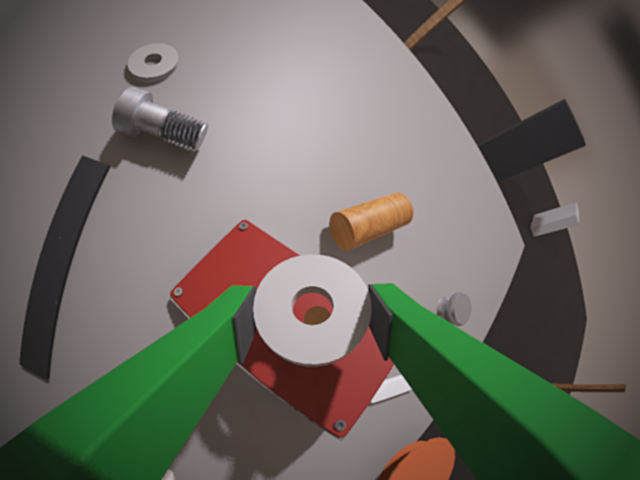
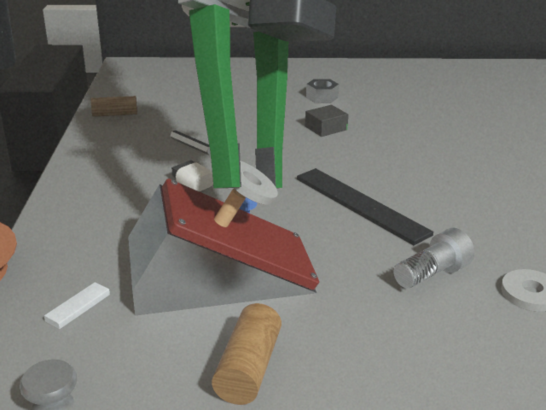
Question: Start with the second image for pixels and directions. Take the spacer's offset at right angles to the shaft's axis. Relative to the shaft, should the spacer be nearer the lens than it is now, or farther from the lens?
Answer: Nearer
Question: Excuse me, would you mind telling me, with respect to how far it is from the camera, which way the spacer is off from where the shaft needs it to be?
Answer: Too far from the camera
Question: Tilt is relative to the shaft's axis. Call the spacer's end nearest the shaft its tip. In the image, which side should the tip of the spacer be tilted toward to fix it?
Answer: Right
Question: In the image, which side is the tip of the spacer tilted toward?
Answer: Left
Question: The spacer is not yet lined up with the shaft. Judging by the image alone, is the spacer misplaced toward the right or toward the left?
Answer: Toward the right
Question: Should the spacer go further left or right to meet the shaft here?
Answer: left
